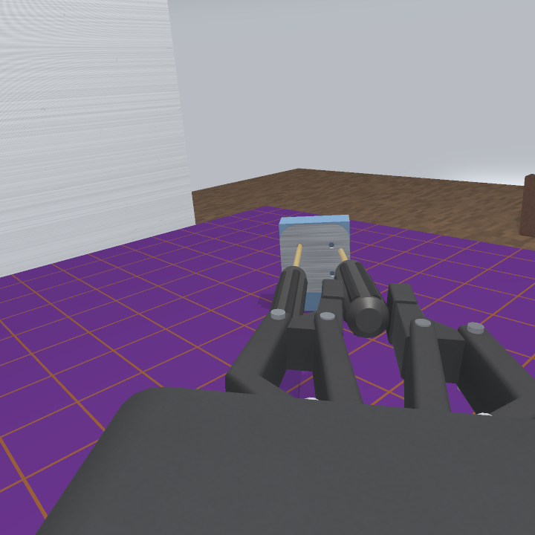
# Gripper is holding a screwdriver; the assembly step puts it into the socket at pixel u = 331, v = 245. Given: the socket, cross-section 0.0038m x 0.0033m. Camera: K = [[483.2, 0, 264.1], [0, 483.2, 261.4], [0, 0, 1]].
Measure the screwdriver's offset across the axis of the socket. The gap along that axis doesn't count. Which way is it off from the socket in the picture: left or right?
Right
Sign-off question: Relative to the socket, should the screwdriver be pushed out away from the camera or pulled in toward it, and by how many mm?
Out away from the camera, 5 mm
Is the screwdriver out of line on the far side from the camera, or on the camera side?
On the camera side, 5 mm.
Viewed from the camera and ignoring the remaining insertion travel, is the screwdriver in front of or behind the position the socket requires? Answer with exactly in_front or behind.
in_front
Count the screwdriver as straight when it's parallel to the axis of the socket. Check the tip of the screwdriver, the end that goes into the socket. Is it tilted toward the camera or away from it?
Away from it
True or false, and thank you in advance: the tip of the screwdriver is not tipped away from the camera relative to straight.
False
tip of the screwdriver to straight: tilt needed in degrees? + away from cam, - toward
-8°
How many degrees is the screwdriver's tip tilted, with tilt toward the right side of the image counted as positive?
-3°
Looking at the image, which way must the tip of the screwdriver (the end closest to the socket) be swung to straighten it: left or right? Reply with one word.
right
